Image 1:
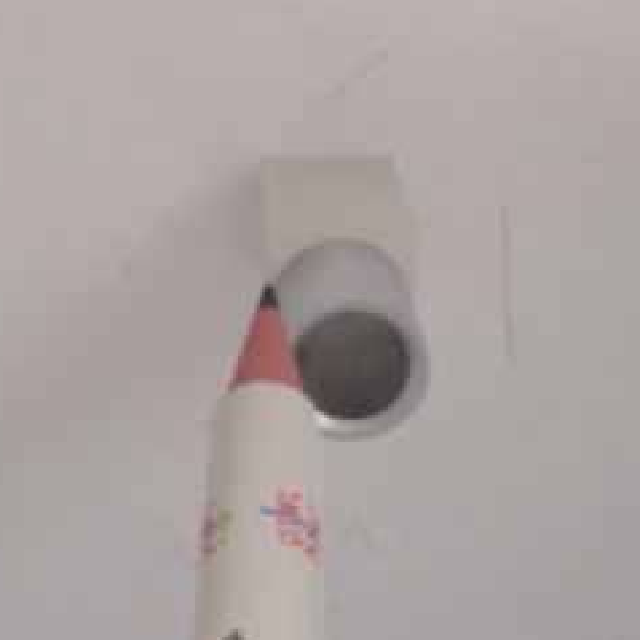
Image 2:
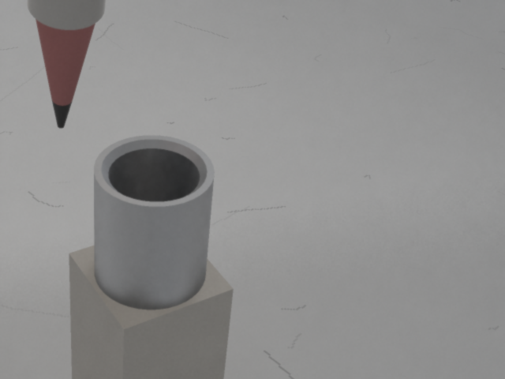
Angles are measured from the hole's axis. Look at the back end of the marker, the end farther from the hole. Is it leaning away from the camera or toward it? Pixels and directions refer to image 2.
Toward it

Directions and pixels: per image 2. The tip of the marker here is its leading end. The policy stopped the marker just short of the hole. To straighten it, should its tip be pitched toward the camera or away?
Its tip should be pitched toward the camera.

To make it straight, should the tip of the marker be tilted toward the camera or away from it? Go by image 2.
The tip should be tilted 11.2° toward the camera.

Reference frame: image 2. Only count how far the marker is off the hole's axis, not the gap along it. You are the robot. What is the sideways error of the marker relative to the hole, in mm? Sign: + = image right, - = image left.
-22 mm

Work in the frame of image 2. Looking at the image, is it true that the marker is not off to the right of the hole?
Yes

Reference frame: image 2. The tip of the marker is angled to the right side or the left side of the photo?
It is angled to the left side.

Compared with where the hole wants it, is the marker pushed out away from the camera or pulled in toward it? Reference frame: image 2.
Pushed out

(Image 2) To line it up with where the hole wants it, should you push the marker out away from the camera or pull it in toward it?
Pull in
